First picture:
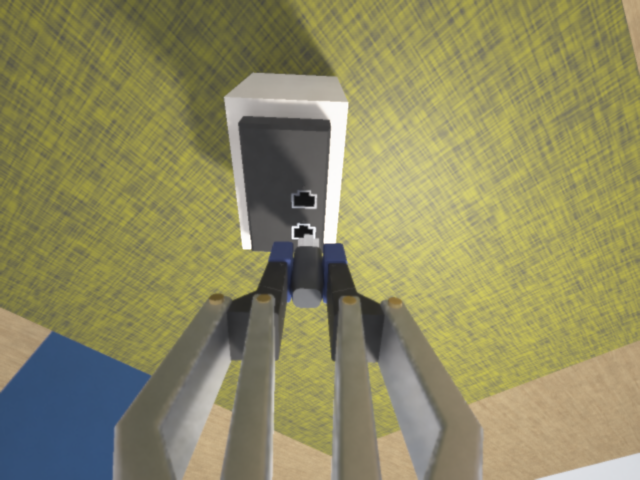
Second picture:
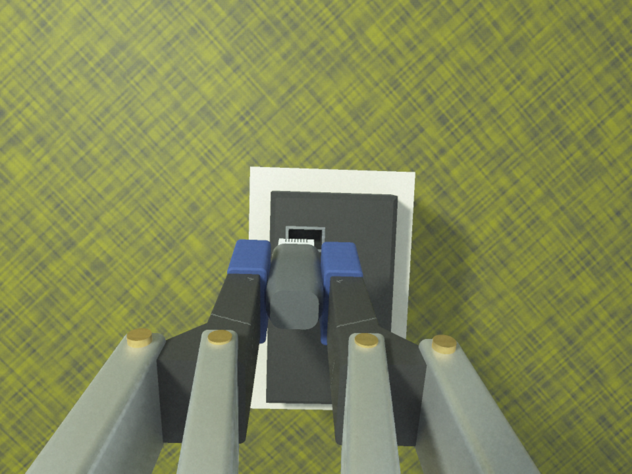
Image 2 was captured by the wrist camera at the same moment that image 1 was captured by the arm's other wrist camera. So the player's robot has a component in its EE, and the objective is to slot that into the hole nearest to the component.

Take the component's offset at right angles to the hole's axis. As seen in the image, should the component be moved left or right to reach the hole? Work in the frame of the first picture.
Left
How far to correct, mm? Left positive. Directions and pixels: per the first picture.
3.1 mm
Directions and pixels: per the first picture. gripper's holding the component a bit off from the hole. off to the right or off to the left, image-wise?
to the right
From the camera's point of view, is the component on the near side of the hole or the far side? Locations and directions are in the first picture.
The near side.
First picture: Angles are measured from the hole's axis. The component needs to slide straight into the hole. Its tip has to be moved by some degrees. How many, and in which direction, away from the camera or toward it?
8.8 degrees, toward the camera.
